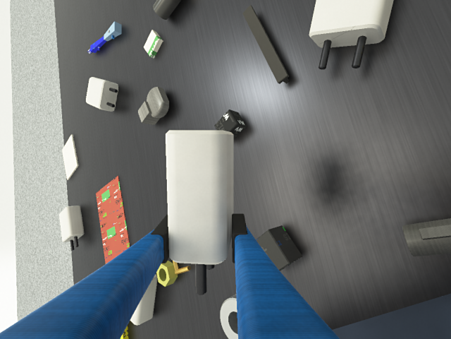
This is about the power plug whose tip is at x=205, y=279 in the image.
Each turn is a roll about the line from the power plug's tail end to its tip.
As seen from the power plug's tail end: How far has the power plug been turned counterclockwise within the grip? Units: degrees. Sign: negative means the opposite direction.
-6
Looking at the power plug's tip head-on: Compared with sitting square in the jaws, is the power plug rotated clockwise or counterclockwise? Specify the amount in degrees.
6 degrees counterclockwise
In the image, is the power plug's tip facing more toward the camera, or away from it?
away
